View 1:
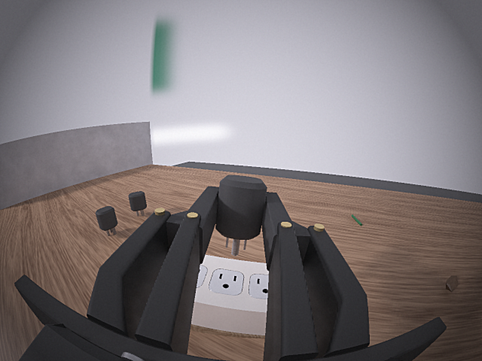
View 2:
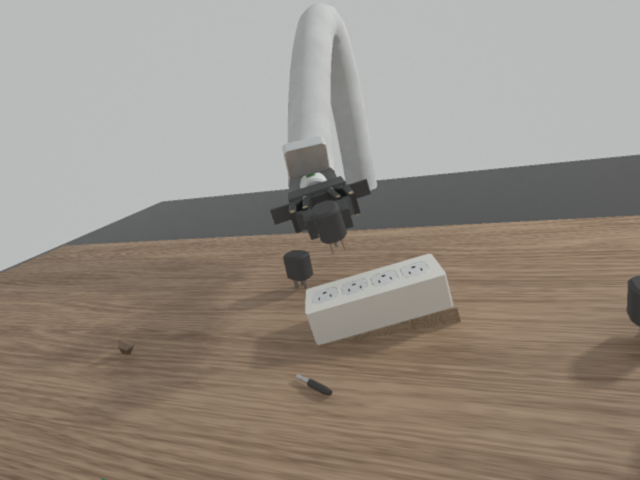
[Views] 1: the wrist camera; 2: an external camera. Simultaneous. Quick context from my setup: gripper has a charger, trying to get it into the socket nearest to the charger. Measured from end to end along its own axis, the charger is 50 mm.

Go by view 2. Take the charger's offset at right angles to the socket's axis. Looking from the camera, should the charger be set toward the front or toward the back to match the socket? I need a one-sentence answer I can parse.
It should be set toward the front.
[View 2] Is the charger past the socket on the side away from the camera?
Yes
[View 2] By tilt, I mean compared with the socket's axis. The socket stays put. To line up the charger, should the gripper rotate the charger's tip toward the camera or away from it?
Rotate the tip 8.4° toward the camera.
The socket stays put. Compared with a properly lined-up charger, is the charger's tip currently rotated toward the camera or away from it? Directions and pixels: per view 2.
The tip is rotated 8.4° away from the camera.
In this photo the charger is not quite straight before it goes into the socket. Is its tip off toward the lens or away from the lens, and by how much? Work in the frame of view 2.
Away from the lens, 8.4°
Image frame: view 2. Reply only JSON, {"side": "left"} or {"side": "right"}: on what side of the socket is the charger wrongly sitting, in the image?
{"side": "left"}
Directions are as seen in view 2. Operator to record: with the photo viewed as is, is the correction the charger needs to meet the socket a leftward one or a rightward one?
Rightward
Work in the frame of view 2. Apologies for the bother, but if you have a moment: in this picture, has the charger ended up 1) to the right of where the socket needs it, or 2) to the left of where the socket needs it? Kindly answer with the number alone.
2
